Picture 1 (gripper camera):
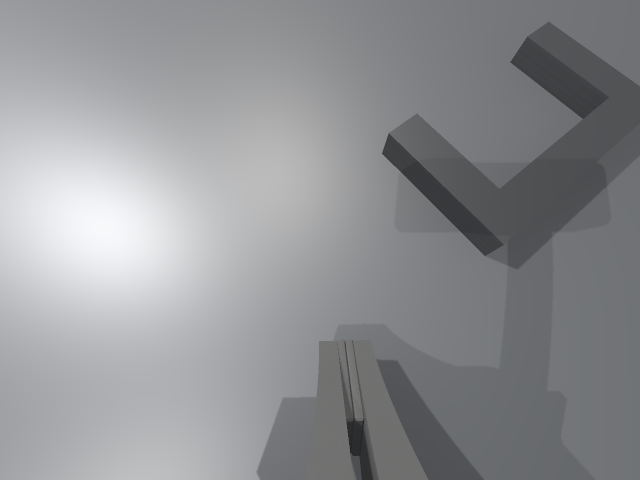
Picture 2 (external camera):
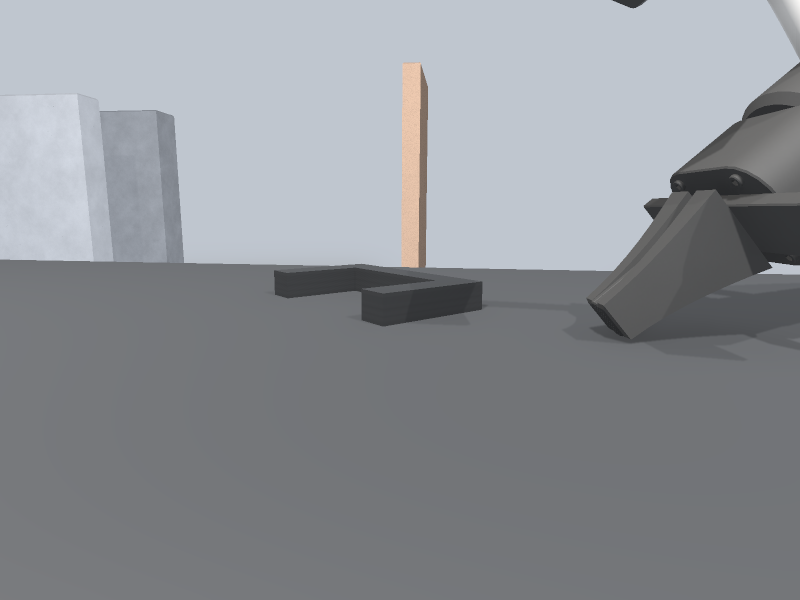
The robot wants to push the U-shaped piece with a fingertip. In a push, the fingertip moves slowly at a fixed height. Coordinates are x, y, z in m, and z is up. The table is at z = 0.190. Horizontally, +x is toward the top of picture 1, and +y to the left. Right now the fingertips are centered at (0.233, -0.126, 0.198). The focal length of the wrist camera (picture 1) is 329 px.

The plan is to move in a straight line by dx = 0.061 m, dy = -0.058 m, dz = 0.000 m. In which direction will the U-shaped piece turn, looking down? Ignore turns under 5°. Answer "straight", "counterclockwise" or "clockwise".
straight

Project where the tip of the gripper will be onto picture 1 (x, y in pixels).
(483, 197)
